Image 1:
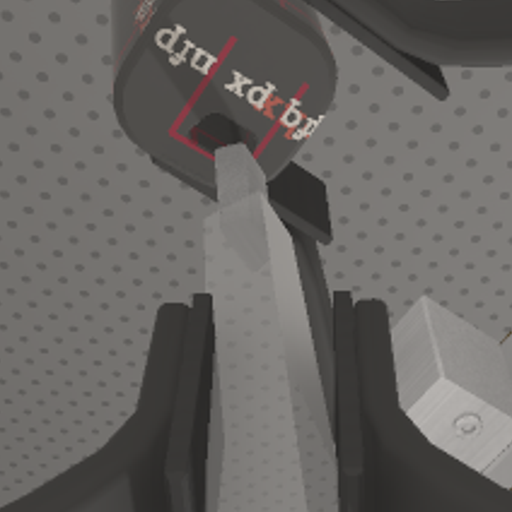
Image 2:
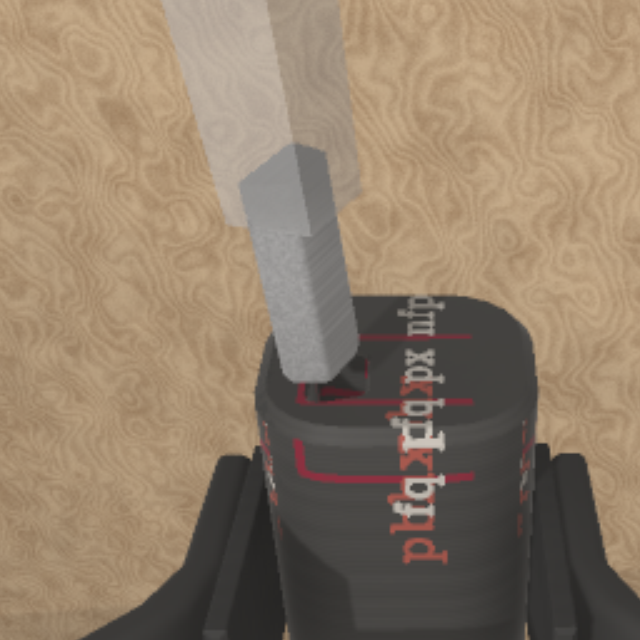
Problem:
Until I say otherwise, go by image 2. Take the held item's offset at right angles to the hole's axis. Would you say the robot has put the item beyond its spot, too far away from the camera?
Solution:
No
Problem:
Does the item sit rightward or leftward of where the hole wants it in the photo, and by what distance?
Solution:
Leftward, 1 mm
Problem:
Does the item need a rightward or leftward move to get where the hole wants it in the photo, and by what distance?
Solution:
Rightward, 1 mm
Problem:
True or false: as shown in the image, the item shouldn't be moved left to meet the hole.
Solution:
True
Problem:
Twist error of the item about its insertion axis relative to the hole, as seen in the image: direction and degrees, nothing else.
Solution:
clockwise 25.9°
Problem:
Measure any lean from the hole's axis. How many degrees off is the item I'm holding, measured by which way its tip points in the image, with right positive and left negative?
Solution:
5.4°
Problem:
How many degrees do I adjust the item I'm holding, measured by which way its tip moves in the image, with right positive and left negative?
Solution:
-5.4°
